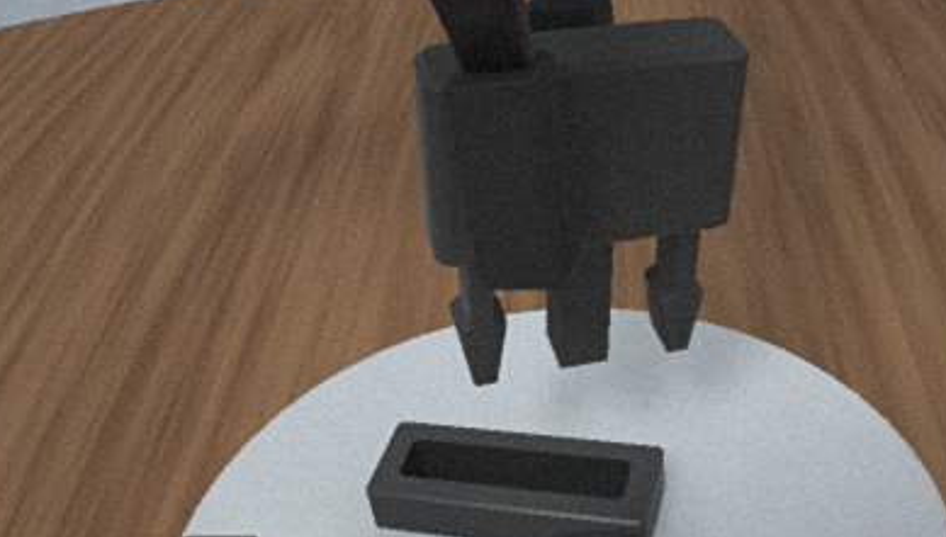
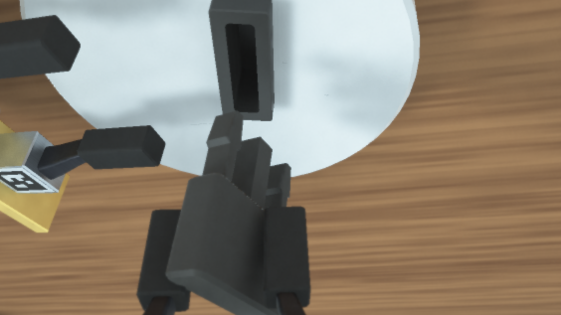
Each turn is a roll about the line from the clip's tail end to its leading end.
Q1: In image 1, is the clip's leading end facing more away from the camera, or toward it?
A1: away

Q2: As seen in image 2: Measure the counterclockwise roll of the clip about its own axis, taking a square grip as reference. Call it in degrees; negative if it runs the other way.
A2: 29.4

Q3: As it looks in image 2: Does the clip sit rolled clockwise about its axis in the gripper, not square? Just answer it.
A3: no
